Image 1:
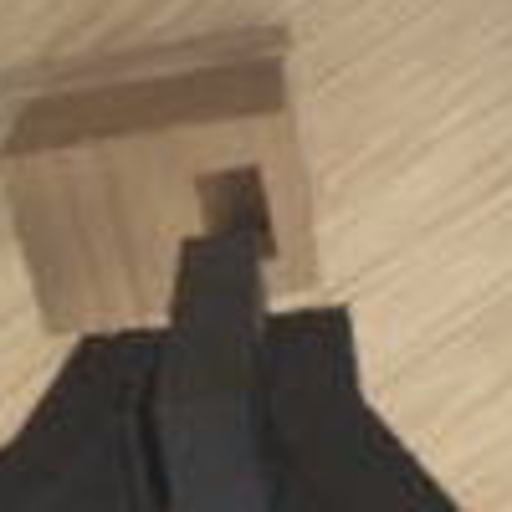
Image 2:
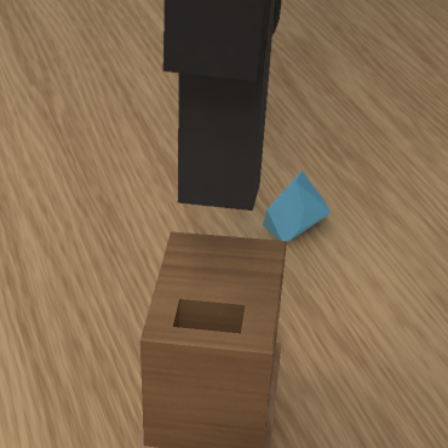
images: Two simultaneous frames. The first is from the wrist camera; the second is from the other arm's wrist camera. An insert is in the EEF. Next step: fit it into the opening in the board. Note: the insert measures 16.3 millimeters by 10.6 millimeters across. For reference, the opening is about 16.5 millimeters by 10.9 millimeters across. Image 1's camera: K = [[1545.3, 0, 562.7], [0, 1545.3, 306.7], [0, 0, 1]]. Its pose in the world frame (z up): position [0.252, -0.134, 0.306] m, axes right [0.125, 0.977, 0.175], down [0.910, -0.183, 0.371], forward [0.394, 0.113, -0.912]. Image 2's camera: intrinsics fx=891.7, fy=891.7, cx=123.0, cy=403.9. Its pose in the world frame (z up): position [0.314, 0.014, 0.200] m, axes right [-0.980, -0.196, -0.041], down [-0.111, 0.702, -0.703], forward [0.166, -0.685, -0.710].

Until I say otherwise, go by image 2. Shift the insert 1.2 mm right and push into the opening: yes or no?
No. That move goes the wrong way. Turn the insert 3° counterclockwise, as seen from its tail end. Shift the insert 1.2 mm left. Then push it straight in.
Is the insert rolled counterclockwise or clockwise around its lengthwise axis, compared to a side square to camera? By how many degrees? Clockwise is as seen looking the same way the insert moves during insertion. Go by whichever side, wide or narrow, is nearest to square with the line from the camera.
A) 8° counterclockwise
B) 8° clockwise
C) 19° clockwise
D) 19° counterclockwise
B
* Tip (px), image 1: [228, 285]
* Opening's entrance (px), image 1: [236, 216]
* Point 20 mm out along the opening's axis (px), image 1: [233, 258]
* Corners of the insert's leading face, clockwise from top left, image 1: [180, 237], [256, 227], [273, 332], [200, 342]
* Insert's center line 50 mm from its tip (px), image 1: [217, 440]
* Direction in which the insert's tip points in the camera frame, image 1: [-0.17, -0.37, 0.91]
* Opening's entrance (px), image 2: [209, 315]
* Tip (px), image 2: [219, 193]
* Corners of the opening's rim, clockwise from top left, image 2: [179, 299], [245, 305], [240, 333], [172, 326]
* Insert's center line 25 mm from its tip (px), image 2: [224, 83]
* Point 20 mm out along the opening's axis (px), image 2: [211, 248]
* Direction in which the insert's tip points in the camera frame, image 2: [0.04, 0.70, 0.71]
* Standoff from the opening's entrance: 34.3 mm
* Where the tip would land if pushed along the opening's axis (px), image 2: [214, 315]
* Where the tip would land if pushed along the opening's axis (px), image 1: [232, 210]
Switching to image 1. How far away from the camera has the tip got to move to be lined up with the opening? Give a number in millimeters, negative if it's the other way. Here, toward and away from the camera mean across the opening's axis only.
+1.0
